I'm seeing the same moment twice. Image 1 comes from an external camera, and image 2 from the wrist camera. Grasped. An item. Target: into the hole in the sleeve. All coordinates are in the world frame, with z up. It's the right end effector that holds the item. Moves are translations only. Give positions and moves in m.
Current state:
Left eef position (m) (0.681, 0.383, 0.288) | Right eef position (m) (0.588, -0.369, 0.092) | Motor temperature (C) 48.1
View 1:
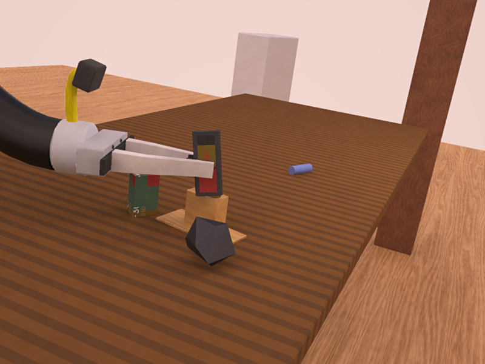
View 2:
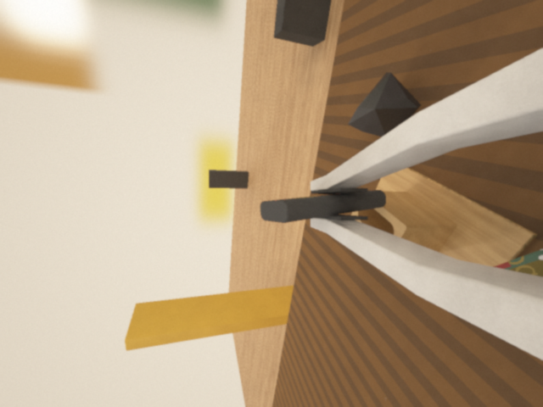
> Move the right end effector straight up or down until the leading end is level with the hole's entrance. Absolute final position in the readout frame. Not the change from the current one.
(0.588, -0.369, 0.087)
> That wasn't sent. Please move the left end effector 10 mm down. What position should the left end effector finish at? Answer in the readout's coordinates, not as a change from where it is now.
(0.681, 0.383, 0.278)
